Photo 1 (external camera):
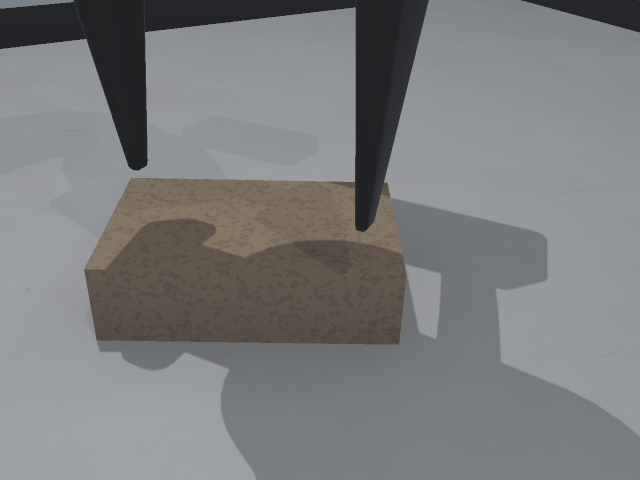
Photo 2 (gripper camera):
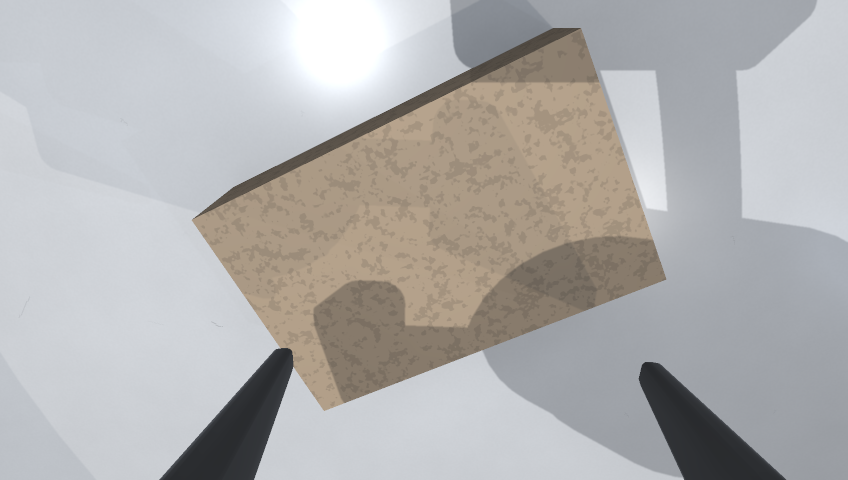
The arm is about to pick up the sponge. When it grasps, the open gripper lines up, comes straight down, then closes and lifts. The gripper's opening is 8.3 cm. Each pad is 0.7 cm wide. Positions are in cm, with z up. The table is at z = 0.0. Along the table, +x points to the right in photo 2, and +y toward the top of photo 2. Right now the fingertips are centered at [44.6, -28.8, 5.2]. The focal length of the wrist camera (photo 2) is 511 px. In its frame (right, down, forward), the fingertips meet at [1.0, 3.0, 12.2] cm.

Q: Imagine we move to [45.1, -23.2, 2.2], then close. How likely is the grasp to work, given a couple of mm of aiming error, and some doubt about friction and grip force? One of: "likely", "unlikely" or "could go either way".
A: unlikely
